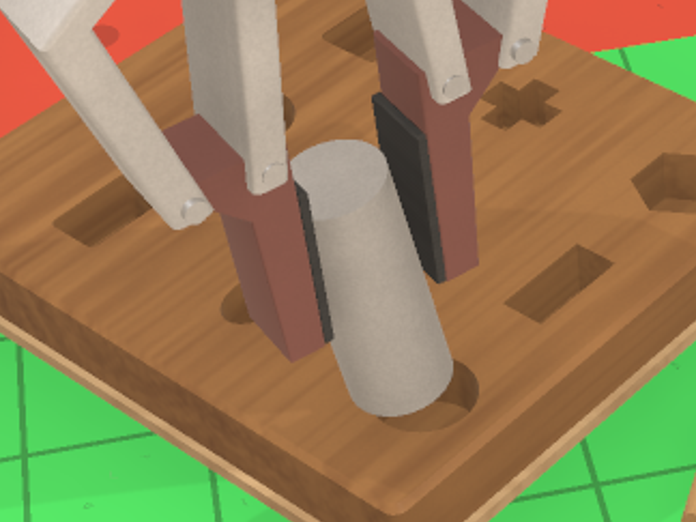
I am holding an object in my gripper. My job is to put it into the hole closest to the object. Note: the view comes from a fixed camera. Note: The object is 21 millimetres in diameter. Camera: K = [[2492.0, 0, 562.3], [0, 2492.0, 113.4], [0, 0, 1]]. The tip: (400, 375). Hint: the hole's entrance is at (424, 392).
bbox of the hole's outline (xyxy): [369, 355, 479, 432]
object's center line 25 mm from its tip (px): (369, 286)
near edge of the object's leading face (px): (405, 414)
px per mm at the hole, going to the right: 5.1
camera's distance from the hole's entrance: 49.4 cm
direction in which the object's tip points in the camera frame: [0.19, 0.73, 0.65]
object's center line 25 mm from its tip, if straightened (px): (388, 278)
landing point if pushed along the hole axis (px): (404, 403)

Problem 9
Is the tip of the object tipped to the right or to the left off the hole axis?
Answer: right

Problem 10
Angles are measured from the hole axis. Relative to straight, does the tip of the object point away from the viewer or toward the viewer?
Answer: away

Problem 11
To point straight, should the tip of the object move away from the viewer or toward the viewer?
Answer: toward

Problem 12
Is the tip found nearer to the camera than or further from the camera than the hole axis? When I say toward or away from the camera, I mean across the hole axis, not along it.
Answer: nearer

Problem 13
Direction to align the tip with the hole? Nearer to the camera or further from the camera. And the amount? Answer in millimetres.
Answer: further, 2.4 mm
